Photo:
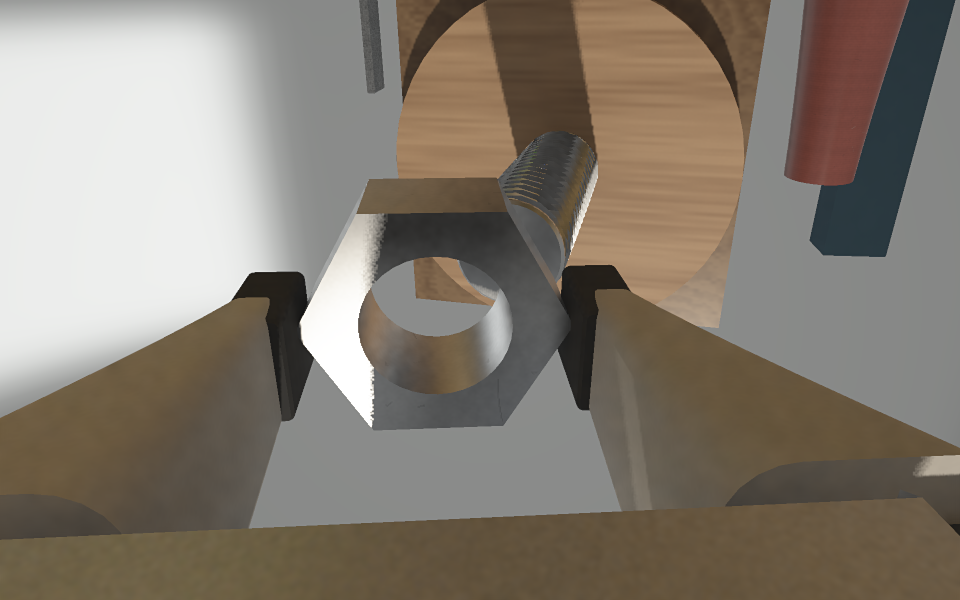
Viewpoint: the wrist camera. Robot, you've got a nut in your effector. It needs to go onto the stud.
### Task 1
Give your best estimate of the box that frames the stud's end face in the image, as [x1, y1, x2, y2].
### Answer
[457, 204, 560, 302]
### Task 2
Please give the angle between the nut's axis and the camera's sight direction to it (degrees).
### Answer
23.2°
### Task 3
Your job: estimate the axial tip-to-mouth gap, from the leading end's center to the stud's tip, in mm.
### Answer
15.6 mm
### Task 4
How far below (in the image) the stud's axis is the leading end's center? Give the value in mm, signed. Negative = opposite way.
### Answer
-0.3
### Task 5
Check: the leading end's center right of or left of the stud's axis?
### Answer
Left
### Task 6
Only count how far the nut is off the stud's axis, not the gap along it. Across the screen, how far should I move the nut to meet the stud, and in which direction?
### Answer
10.5 mm to the right
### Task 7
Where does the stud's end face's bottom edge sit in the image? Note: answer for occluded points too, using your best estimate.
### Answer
(507, 302)
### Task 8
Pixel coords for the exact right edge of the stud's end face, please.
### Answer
(561, 259)
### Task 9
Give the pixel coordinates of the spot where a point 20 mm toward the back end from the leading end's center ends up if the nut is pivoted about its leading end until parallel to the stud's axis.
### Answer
(397, 327)
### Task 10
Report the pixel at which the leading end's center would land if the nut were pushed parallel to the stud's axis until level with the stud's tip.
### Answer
(459, 249)
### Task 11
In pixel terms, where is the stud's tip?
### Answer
(508, 255)
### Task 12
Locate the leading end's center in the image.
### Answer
(436, 278)
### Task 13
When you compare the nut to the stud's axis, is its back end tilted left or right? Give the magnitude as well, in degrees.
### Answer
Right, 18.1°
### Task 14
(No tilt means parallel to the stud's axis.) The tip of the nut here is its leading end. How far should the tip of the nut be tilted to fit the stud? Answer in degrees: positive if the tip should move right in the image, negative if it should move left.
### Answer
+18.1°
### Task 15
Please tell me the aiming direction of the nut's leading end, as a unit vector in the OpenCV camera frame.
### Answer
[-0.07, -0.42, 0.90]
